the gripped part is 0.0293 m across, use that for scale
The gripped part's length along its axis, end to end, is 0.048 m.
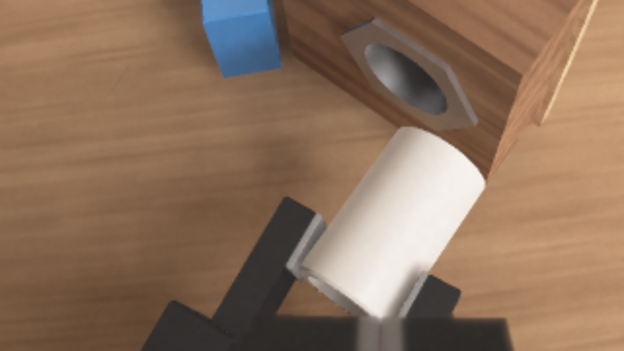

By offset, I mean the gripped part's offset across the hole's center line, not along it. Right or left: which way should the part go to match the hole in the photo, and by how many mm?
Left, 21.9 mm
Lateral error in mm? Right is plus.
21.9 mm
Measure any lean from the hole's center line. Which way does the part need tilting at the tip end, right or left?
Right
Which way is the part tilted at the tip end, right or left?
Left
